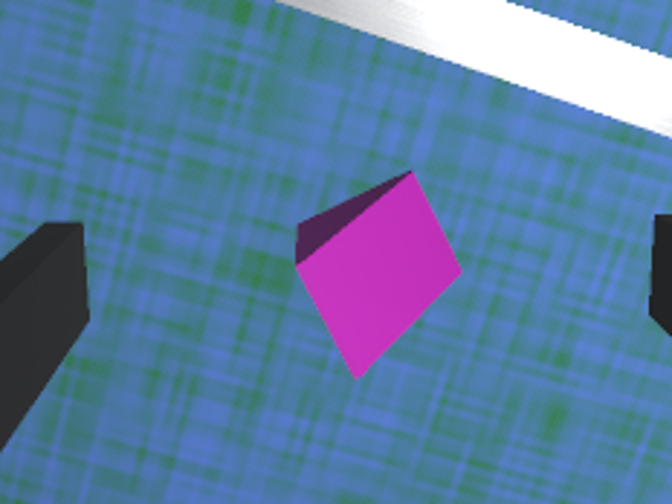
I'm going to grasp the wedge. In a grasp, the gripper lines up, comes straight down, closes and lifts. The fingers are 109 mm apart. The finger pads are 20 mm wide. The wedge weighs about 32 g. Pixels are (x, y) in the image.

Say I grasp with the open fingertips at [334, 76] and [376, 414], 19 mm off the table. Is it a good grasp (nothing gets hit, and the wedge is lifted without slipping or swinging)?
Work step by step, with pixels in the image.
Way in: clear.
The fingers overlap it by 21 mm from their tips.
Width at the pads: 42 mm
Once gripped, the pads press on it about 10° from head-on.
Weight: about 32 g
Center of mass: [365, 268], 6 mm horizontally from the middle of where it's gripped
The pads can hold that.
Answer: Yes
